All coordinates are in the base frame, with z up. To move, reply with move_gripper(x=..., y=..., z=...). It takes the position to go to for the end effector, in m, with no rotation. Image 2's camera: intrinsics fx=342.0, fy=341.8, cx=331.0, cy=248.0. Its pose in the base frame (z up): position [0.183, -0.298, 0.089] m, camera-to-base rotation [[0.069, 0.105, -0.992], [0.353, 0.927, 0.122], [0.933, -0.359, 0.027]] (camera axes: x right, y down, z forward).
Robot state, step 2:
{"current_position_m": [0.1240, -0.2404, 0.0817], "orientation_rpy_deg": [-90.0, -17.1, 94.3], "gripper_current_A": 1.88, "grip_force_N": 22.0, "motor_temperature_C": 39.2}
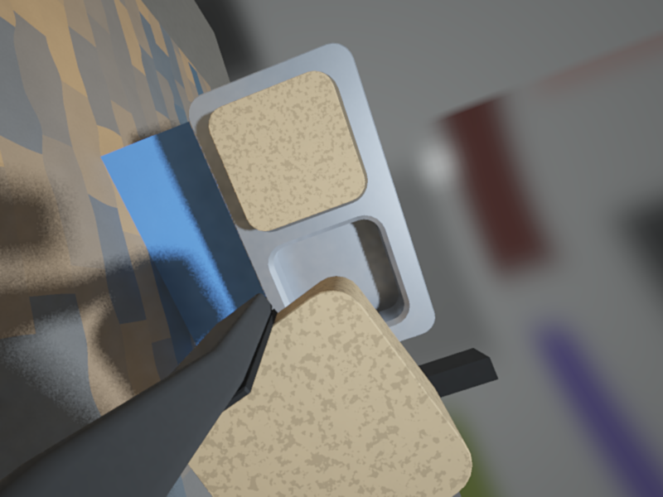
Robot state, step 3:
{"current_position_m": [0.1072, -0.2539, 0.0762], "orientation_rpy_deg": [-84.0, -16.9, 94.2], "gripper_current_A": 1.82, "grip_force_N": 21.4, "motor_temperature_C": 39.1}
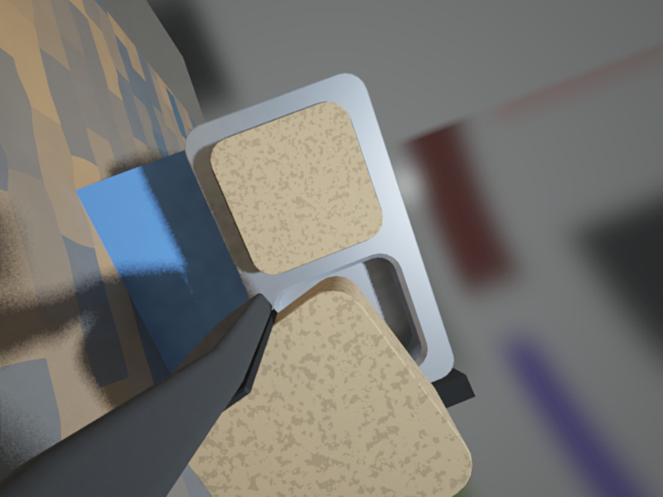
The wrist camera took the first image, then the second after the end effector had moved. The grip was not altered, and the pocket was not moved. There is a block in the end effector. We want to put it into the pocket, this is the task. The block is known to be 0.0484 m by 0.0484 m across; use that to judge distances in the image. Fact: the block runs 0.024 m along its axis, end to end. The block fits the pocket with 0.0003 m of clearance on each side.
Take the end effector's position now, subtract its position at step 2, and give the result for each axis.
[-0.0168, -0.0135, -0.0055]

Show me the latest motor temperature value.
39.1 C

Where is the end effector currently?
[0.1072, -0.2539, 0.0762]
